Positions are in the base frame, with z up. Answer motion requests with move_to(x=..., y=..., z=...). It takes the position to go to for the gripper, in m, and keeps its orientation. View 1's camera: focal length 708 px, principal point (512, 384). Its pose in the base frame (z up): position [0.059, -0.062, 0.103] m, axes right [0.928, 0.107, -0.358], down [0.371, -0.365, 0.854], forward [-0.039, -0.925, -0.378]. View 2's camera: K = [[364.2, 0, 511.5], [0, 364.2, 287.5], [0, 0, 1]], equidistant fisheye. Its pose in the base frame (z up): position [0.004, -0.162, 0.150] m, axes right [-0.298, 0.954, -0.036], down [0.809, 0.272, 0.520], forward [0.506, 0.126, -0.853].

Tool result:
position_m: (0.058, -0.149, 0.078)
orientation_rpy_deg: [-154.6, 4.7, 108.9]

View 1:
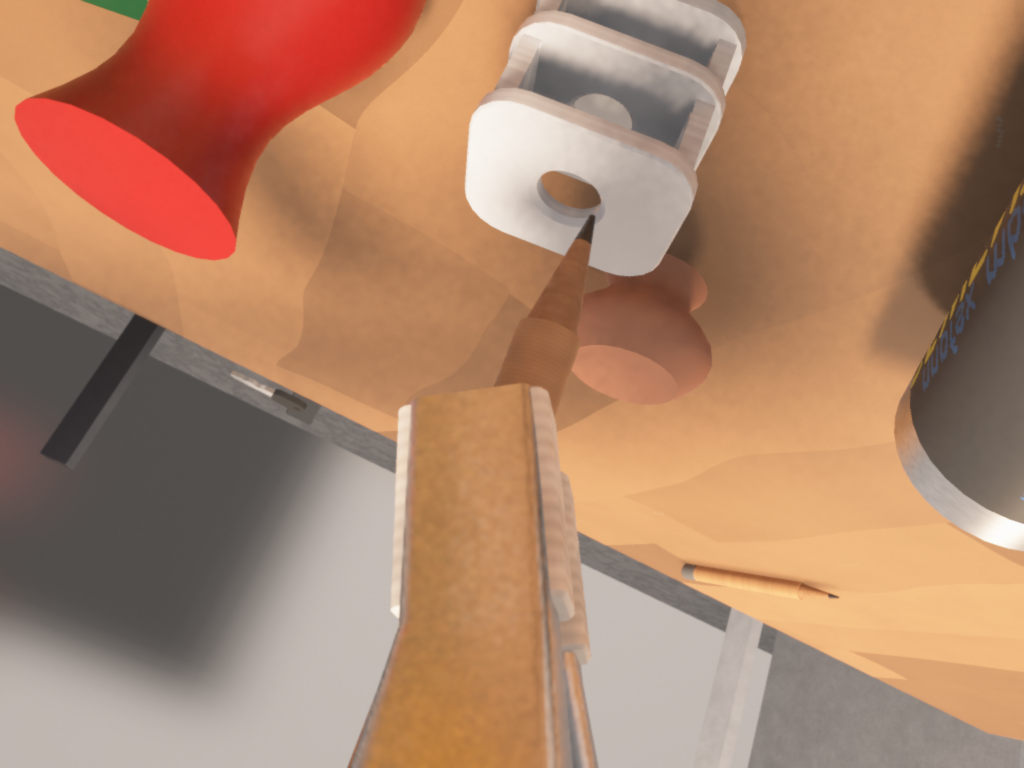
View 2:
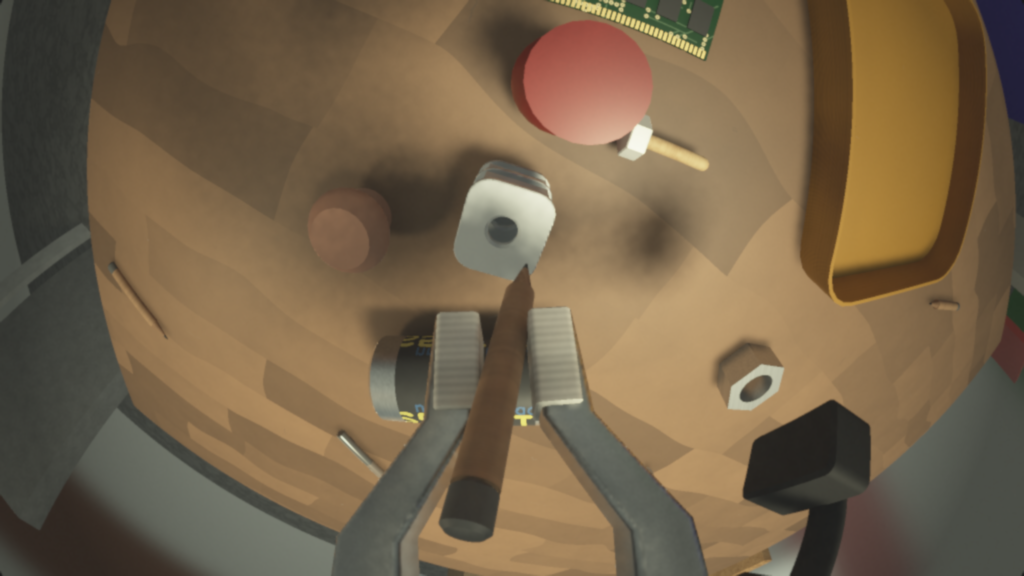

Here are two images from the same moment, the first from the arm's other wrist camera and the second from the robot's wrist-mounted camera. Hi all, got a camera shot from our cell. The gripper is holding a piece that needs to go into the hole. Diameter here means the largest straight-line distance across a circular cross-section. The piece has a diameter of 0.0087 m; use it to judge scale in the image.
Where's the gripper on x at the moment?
0.058 m
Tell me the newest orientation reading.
[-154.6, 4.7, 108.9]
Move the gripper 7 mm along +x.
move_to(x=0.065, y=-0.149, z=0.078)
